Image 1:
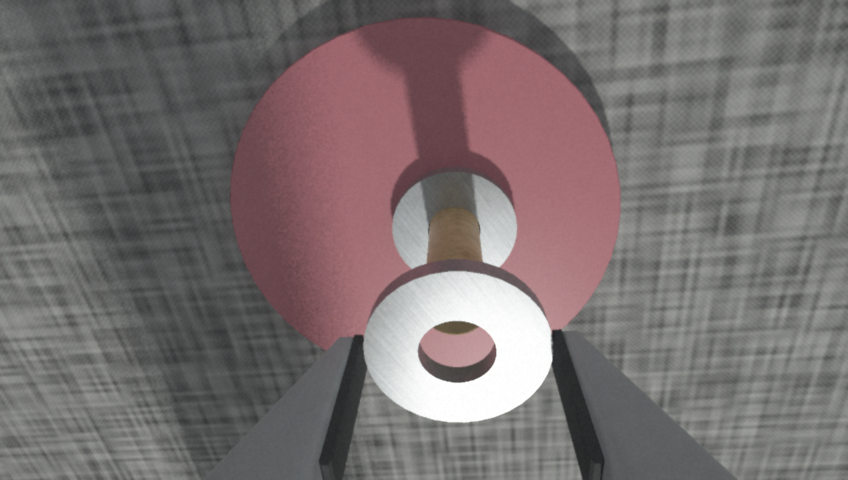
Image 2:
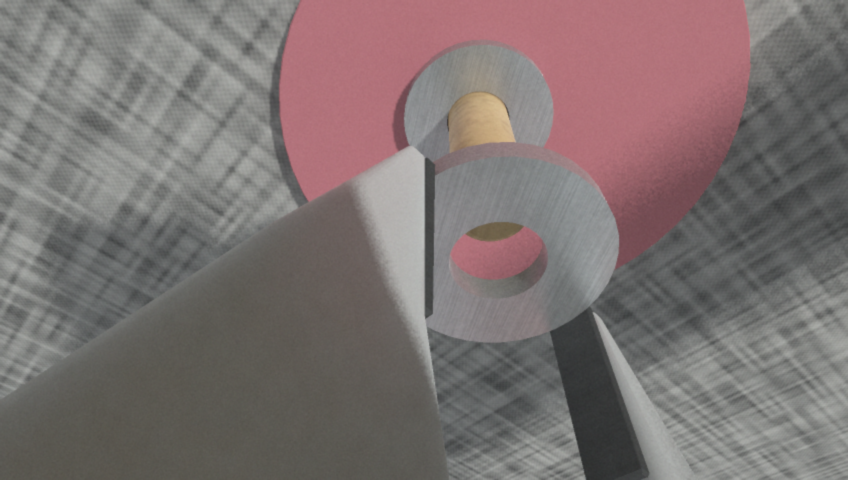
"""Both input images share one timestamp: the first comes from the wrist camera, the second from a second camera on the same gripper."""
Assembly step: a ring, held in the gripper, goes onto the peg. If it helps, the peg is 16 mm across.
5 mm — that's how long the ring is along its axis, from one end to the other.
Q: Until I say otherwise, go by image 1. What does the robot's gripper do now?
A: It's lined up and straight, so push it straight on.
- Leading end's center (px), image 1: [456, 337]
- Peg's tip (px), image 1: [455, 312]
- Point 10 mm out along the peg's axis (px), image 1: [455, 339]
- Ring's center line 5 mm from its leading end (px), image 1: [457, 352]
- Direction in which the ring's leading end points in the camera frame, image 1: [0.05, -0.45, 0.89]
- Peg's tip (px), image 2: [492, 214]
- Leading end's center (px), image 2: [495, 243]
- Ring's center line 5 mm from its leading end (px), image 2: [498, 261]
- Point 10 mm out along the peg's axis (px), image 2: [497, 244]
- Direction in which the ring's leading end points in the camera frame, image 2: [0.03, -0.59, 0.81]
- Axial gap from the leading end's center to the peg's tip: 9.7 mm
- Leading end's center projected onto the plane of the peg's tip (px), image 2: [490, 214]
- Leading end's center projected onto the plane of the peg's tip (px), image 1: [456, 311]
